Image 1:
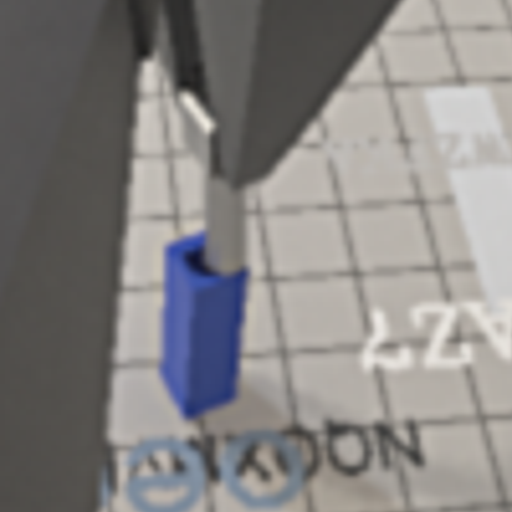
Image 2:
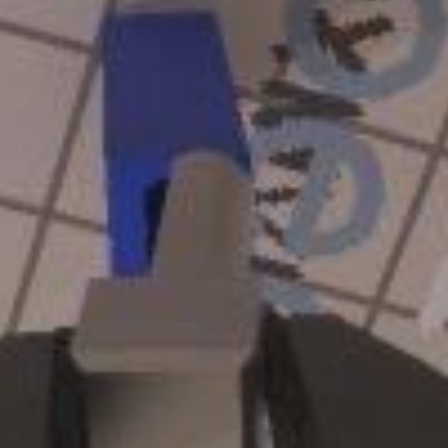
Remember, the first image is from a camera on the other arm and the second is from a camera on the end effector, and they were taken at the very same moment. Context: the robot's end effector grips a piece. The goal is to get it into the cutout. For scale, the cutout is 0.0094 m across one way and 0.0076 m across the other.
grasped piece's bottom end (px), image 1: (226, 258)
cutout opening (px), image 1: (207, 256)
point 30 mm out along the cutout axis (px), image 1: (214, 154)
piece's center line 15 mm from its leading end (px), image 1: (225, 202)
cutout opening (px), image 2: (180, 228)
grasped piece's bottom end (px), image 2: (204, 196)
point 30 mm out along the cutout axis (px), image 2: (200, 394)
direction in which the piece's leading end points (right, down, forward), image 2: [0.14, -0.49, 0.86]
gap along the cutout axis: 0 mm
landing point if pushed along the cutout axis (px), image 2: (204, 194)
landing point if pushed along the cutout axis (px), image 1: (226, 259)
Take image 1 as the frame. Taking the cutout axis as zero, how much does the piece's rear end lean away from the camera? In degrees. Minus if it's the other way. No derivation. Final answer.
+5.8
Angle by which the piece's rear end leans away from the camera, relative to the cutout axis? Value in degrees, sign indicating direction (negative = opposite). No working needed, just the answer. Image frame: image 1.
+5.8
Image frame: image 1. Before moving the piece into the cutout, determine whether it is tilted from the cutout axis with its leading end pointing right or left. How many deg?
4.1 degrees right
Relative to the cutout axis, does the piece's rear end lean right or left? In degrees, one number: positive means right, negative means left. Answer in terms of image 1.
-4.1
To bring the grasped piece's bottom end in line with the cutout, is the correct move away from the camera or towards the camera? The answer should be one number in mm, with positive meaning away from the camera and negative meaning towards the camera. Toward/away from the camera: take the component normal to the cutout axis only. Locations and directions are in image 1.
0
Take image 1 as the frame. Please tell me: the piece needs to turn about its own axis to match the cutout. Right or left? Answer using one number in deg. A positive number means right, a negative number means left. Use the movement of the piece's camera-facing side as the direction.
-1.0
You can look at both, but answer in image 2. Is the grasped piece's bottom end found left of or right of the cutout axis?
right
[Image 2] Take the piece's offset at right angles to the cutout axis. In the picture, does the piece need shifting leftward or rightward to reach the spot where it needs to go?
It needs shifting leftward.
